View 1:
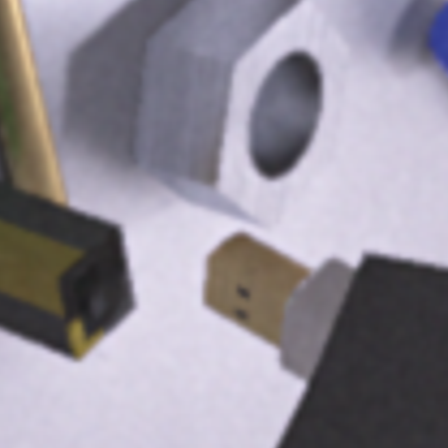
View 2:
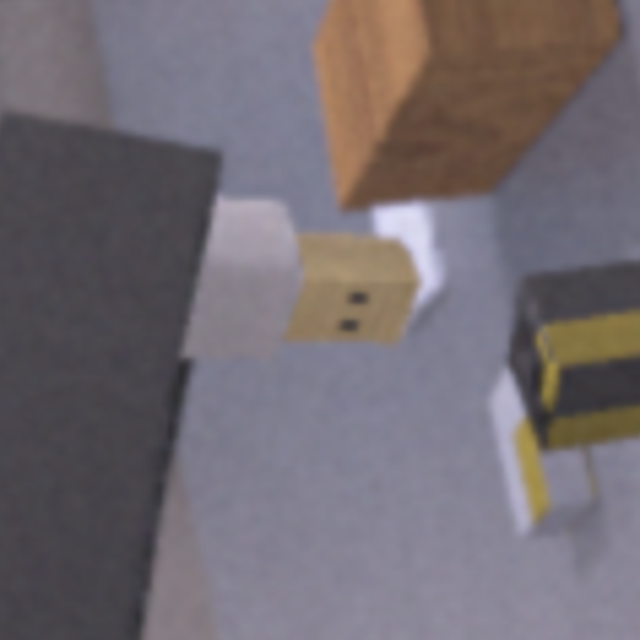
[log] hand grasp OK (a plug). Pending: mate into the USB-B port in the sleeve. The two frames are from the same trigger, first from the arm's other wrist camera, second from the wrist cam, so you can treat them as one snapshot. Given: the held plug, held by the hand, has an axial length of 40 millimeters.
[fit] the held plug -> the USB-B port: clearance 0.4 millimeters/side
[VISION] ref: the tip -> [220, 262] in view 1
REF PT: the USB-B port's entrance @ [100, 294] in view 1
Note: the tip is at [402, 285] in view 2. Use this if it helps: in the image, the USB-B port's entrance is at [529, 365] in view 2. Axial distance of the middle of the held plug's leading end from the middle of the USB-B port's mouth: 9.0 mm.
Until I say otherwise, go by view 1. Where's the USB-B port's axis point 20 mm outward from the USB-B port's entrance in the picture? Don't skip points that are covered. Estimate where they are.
[239, 347]
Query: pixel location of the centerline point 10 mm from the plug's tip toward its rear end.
[290, 302]
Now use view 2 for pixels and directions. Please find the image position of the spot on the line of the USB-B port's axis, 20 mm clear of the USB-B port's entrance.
[312, 396]
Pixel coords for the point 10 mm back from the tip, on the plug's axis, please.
[300, 282]
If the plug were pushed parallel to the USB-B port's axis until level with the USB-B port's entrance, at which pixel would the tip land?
[496, 273]
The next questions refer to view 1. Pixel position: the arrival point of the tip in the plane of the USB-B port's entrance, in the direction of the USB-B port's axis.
[161, 241]
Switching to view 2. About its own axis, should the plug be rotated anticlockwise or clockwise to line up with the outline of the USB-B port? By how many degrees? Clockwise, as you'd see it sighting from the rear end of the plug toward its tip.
1° clockwise
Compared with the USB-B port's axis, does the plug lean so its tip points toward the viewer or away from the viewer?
away
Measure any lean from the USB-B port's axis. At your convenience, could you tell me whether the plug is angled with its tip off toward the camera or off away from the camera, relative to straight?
Away
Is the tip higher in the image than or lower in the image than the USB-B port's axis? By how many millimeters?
8.9 mm higher
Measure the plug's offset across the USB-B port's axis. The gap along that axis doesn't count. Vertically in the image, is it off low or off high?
High
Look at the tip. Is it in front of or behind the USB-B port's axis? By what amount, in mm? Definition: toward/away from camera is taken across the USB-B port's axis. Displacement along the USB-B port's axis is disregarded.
7.3 mm behind
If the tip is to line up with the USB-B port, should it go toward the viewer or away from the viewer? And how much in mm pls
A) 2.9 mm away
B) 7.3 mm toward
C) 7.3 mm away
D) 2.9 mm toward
B
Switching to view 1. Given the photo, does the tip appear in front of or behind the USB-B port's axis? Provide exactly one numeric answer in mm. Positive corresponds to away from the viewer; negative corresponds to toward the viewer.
8.2
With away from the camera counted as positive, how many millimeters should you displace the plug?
-8.2 mm
